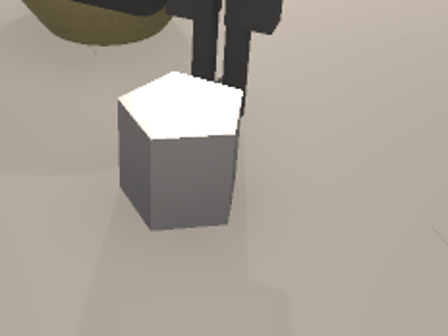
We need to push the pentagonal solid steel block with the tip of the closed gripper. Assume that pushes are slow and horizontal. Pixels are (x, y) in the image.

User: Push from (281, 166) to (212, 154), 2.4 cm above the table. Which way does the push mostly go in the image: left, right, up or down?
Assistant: left

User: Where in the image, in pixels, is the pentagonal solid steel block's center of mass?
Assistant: (182, 151)

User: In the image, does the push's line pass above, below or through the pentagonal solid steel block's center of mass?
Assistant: Through it

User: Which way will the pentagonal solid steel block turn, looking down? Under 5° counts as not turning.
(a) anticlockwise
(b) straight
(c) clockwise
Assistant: b
